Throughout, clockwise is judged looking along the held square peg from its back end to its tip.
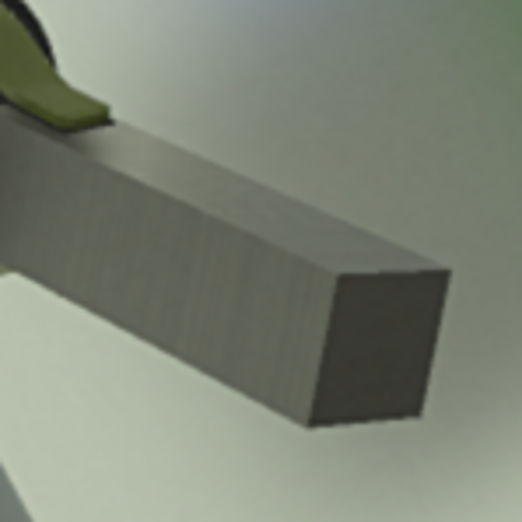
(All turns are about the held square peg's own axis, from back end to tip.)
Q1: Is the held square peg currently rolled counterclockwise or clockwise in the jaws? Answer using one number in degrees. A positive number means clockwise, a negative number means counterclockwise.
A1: -12
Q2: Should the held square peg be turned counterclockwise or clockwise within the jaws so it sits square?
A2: Clockwise
